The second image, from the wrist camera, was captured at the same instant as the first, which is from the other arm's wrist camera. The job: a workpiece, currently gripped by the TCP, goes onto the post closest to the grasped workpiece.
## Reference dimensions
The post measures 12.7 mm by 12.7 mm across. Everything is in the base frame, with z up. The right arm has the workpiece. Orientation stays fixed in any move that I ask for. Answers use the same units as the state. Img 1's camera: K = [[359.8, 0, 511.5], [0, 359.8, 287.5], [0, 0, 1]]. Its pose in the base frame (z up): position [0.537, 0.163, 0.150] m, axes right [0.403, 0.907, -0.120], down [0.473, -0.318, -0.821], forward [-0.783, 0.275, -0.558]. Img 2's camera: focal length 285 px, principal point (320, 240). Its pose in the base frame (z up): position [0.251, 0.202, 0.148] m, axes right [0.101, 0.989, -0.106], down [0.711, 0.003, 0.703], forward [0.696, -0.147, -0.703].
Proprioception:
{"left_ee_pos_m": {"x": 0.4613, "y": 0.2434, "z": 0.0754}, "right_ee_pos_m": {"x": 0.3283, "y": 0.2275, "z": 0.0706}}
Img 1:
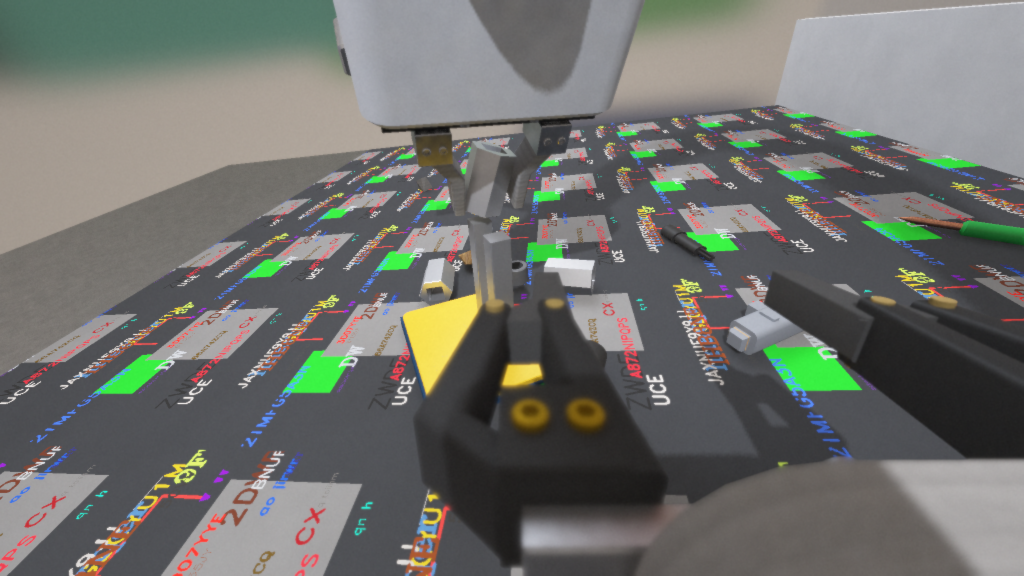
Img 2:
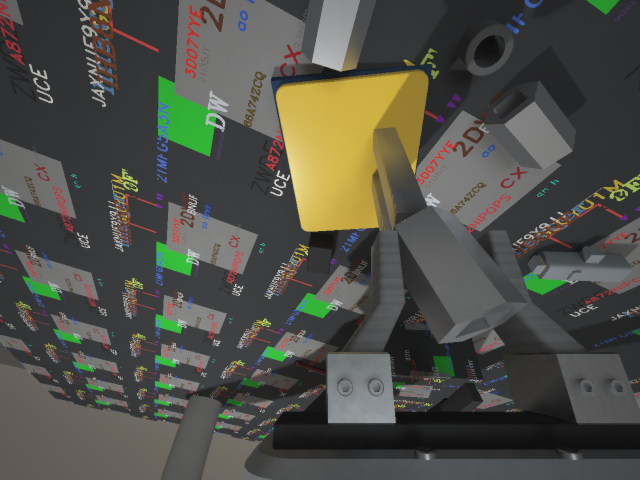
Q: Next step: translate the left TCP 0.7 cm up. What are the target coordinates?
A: {"x": 0.4613, "y": 0.2434, "z": 0.0824}
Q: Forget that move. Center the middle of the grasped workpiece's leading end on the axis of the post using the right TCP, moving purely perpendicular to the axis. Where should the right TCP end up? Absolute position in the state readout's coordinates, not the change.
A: {"x": 0.3303, "y": 0.2262, "z": 0.0707}
